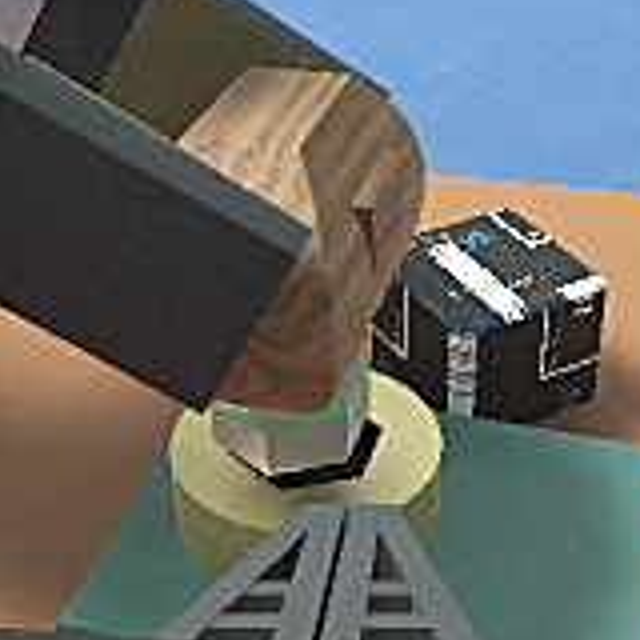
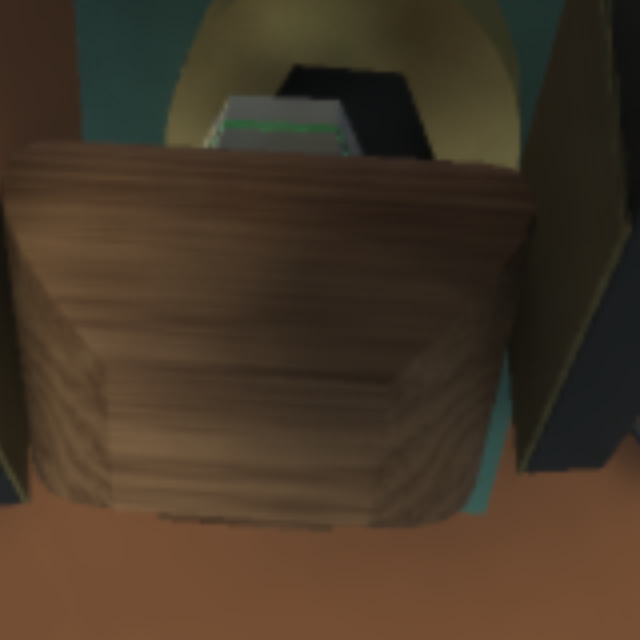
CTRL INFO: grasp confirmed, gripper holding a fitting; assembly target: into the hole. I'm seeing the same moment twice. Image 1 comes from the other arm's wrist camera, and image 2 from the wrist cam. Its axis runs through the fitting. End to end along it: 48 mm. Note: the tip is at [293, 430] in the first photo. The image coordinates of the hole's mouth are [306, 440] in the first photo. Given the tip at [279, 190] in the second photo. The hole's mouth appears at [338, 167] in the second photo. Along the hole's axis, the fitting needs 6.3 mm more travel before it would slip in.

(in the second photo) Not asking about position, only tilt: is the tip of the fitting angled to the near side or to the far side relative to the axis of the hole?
far side
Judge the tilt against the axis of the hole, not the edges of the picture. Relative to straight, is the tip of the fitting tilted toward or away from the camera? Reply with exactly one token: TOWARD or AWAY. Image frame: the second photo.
AWAY
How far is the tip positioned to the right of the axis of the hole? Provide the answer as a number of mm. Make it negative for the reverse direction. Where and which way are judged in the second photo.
-5.8
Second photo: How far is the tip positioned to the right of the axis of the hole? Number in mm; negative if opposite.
-5.8
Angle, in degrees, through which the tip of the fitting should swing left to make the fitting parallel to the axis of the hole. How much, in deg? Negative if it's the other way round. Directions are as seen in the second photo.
-2.4
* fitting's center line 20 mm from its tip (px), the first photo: [285, 305]
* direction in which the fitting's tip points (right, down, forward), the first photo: [0.00, 0.84, 0.54]
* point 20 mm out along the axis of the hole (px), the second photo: [321, 260]
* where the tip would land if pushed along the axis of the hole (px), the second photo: [286, 163]
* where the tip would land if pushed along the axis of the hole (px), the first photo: [294, 465]
